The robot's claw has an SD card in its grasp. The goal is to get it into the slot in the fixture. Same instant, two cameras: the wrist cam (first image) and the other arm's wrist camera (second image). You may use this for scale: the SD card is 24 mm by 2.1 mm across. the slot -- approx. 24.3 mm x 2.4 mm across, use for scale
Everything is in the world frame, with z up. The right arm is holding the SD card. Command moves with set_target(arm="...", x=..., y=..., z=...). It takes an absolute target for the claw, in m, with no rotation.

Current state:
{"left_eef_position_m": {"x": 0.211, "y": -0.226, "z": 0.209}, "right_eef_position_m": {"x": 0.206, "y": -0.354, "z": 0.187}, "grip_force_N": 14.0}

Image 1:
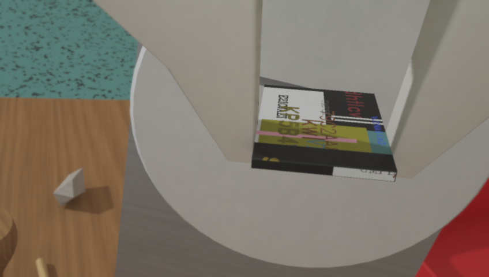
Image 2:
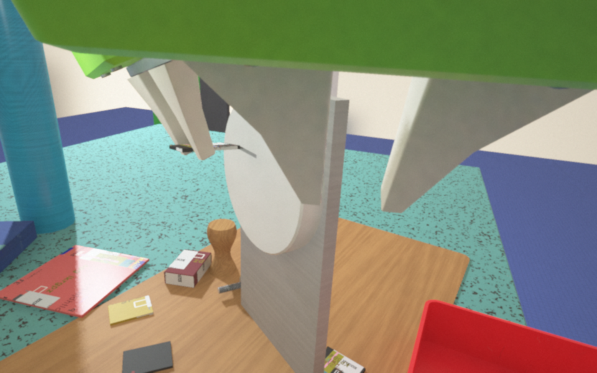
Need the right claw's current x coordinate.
0.206

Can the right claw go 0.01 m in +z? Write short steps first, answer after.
Now at {"x": 0.206, "y": -0.354, "z": 0.187}
Move by {"x": 0.000, "y": 0.000, "z": 0.010}
x: 0.206 + 0.000 = 0.206
y: -0.354 + 0.000 = -0.354
z: 0.187 + 0.010 = 0.197
Answer: set_target(arm="right", x=0.206, y=-0.354, z=0.197)

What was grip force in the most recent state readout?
14.0 N
